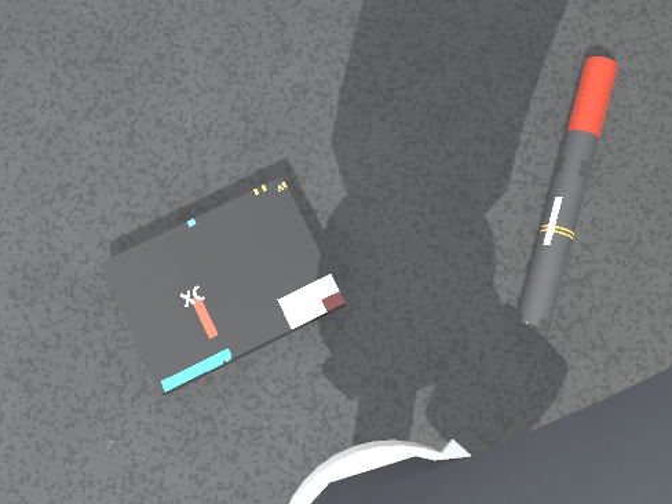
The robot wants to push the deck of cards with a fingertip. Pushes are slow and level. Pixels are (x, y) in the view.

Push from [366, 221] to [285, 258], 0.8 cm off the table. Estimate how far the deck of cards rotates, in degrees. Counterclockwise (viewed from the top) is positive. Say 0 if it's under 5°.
0
